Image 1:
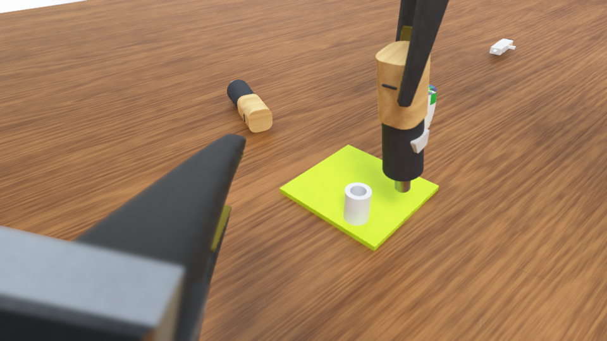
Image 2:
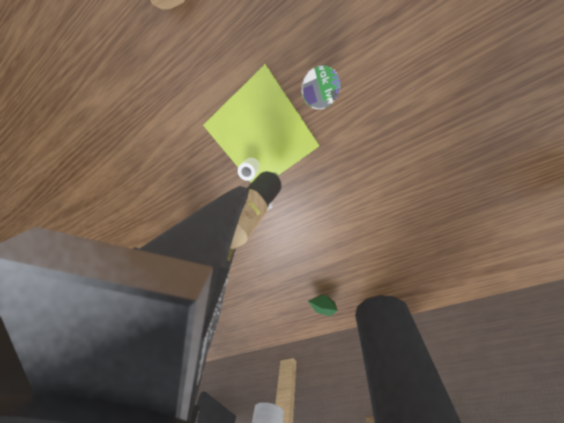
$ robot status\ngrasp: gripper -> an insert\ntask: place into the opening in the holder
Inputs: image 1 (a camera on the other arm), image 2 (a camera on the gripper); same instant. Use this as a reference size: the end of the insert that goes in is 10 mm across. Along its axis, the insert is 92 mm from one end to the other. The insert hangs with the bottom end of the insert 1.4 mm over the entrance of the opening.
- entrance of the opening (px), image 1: (358, 190)
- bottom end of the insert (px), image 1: (402, 187)
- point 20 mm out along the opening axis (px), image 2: (240, 178)
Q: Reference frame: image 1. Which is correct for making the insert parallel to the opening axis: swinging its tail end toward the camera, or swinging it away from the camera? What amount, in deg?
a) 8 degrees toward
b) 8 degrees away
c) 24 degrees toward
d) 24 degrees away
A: b
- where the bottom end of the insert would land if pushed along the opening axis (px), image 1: (402, 189)
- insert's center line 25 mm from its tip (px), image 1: (402, 158)
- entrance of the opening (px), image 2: (246, 171)
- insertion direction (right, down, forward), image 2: [0.12, -0.46, 0.88]
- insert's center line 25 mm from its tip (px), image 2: (265, 187)
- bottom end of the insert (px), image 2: (274, 176)
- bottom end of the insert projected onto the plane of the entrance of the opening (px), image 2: (274, 176)
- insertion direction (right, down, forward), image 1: [0.01, 0.81, 0.59]
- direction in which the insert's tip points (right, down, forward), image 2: [0.29, -0.51, 0.81]
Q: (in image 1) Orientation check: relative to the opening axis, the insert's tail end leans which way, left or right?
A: left
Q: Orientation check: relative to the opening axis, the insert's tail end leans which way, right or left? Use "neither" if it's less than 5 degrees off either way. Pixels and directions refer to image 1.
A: left
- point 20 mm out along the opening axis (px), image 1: (360, 165)
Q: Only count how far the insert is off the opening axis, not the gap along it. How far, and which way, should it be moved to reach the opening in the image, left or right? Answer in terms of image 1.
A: 27.2 mm left
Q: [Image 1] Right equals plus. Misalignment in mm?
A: 27.2 mm
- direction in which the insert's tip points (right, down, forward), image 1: [0.17, 0.73, 0.66]
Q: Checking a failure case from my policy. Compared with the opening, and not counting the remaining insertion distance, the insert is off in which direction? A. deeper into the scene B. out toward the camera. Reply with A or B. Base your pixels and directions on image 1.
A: A
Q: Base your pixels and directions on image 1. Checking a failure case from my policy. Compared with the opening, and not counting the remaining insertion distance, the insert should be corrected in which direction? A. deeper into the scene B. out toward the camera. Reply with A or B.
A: B
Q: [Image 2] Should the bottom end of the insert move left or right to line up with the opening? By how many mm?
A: 28.1 mm left
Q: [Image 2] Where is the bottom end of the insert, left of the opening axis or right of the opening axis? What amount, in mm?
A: 28.1 mm right
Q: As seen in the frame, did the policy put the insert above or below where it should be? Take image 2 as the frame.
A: Below
